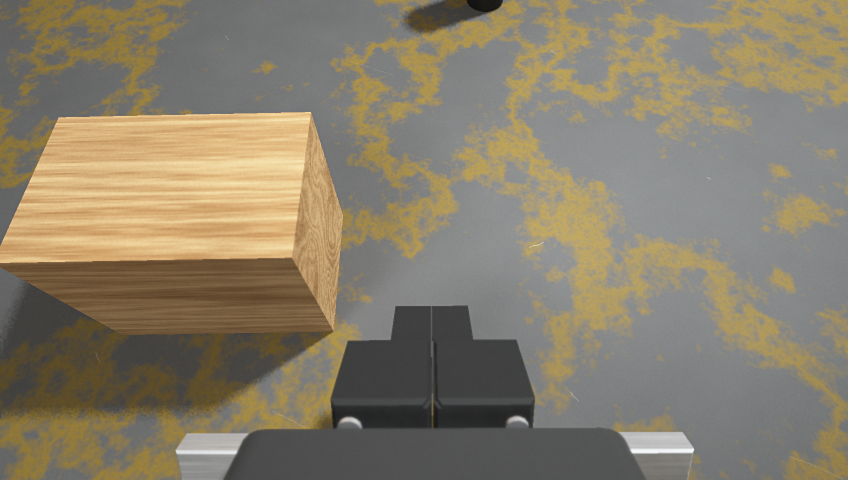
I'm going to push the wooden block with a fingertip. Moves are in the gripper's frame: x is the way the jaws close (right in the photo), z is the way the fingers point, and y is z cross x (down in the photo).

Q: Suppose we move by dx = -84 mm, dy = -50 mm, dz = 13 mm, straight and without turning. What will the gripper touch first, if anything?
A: The wooden block

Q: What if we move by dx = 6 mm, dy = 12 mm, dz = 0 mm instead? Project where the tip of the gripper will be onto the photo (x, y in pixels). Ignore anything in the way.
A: (449, 371)

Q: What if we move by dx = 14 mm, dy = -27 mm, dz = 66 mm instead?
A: (464, 198)

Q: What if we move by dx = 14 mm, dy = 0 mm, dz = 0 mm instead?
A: (478, 336)
